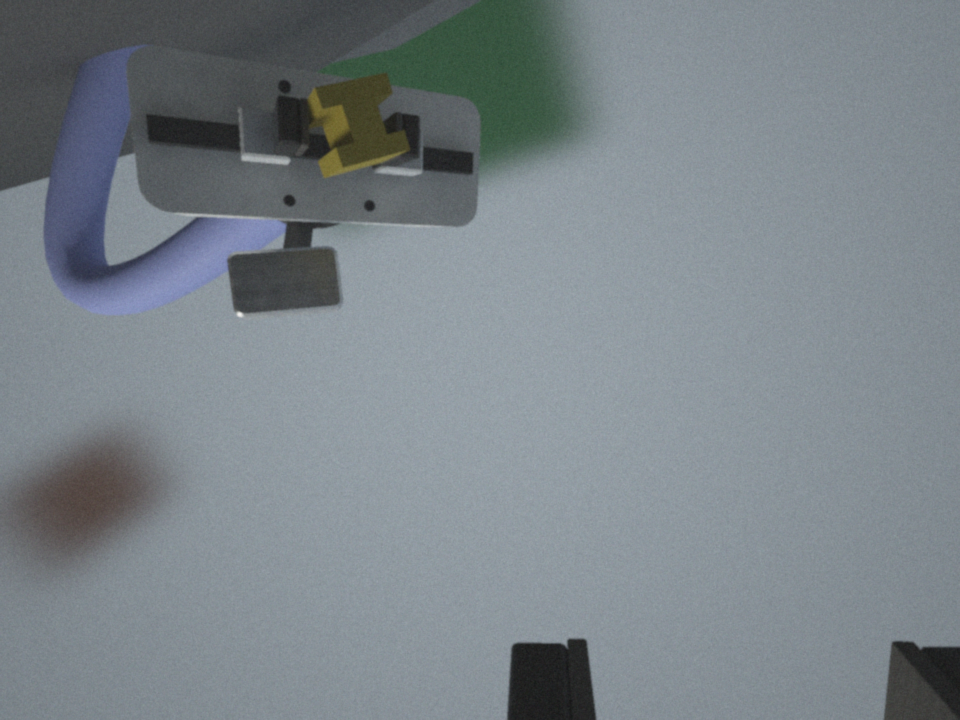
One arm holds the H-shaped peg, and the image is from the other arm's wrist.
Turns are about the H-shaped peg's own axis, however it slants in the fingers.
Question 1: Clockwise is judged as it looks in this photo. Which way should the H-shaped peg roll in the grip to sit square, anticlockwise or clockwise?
Clockwise
